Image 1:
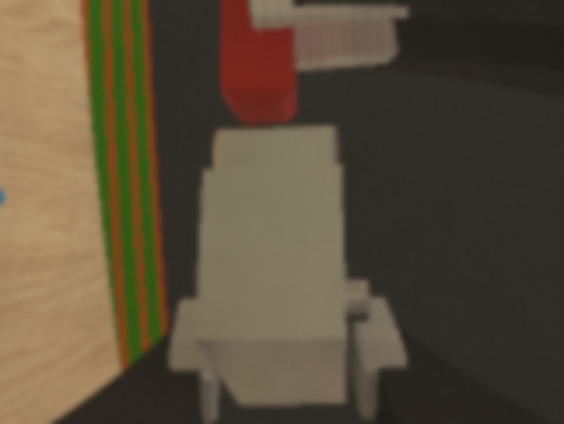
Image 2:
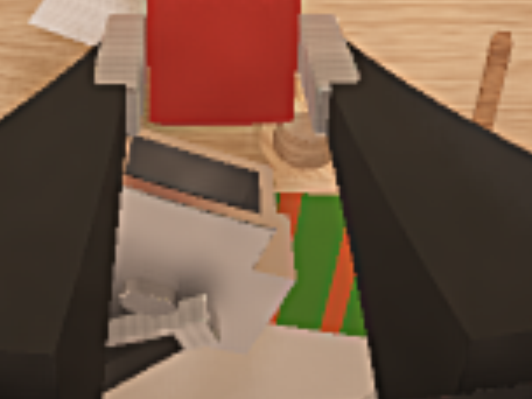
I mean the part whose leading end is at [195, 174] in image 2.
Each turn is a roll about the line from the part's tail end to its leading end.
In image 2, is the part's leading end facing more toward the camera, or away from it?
toward

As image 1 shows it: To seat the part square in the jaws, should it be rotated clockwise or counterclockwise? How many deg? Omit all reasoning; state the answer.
clockwise, 6 degrees

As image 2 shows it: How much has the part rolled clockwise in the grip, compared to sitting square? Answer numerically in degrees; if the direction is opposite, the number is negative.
6

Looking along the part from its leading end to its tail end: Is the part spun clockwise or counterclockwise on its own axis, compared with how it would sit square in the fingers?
clockwise

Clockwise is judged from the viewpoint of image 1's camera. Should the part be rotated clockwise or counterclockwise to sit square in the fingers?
clockwise
